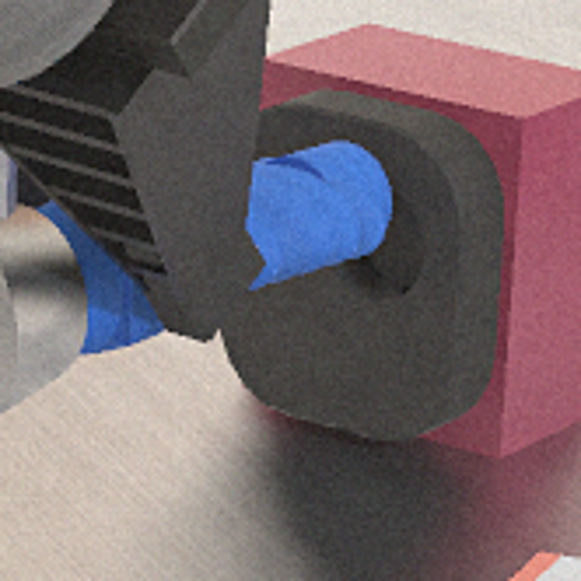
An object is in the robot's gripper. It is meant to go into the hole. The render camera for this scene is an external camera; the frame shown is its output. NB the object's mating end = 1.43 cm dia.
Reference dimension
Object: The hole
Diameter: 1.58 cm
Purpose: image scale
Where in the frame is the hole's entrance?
(373, 241)

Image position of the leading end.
(350, 195)

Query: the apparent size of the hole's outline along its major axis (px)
122

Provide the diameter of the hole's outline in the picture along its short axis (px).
98

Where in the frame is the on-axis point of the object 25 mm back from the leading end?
(220, 234)

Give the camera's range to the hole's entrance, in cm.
58.4 cm

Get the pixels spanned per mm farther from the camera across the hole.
6.3

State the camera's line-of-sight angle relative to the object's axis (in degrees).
41

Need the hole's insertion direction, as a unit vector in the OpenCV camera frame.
[0.56, -0.25, 0.79]

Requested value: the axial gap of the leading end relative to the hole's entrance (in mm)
6

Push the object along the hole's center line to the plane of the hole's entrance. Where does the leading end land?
(376, 185)

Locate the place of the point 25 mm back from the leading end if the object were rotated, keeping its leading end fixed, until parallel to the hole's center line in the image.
(236, 238)

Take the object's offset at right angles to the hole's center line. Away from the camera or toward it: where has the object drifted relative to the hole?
Toward it

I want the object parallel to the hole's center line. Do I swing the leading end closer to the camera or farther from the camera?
Farther

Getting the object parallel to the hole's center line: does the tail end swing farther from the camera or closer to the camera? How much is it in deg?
5° closer

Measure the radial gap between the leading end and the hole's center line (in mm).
7
